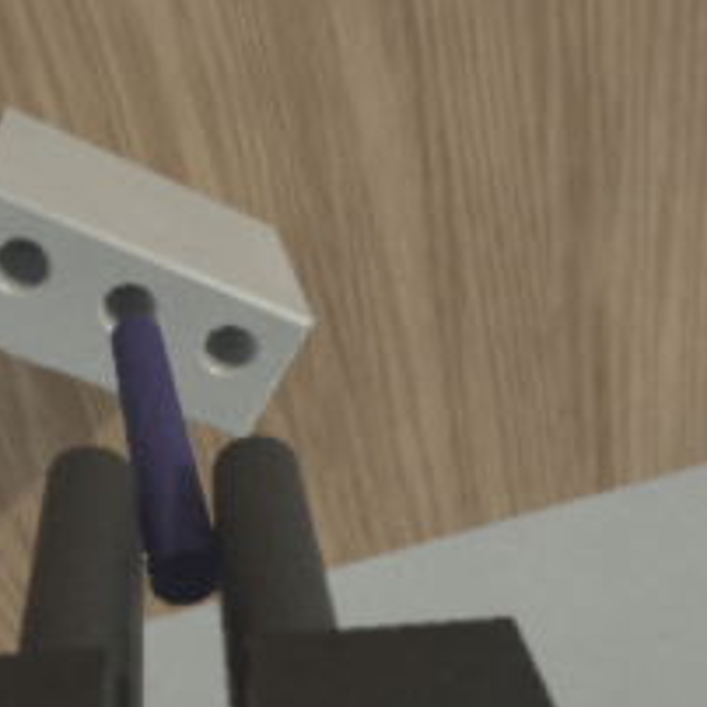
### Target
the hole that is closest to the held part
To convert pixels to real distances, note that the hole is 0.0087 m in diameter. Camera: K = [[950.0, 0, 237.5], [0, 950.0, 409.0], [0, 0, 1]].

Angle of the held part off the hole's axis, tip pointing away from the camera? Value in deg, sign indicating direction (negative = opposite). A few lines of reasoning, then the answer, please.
Tip at (136, 338)
50 mm back along its center line: (183, 561)
If it were straight, that would be at (150, 557)
The difference has a component of 7.6 px farther from the camera
At about 7.39 px/mm, that's 7.6 / 7.39 = 1.0 mm
Its back end leans asin(1.0 / 50) = 1° that way, so its tip points closer to the camera
Answer: -1
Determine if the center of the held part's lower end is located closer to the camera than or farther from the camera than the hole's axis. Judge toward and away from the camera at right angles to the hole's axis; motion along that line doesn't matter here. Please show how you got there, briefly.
Tip at (136, 338), hole at (128, 310)
Gap along the axis ≈ 16.9 mm
Pushed straight in, it lands at (133, 290)
Its miss has a component of 19.3 px closer to the camera
Scale that way ≈ 5.56 px/mm
Offset = 19.3 / 5.56 = 3.5 mm
Answer: closer
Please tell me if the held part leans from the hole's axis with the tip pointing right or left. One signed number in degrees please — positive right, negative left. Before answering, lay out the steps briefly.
Tip at (136, 338)
50 mm back along its center line: (183, 561)
If it were straight, that would be at (150, 557)
The difference has a component of 33.1 px right
At about 9.61 px/mm, that's 33.1 / 9.61 = 3.4 mm
Its back end leans asin(3.4 / 50) = 4° that way, so its tip points left
Answer: -4
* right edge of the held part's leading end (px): (162, 335)
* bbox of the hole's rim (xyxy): [102, 286, 155, 334]
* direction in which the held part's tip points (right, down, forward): [-0.19, -0.53, 0.83]
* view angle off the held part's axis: 29 degrees
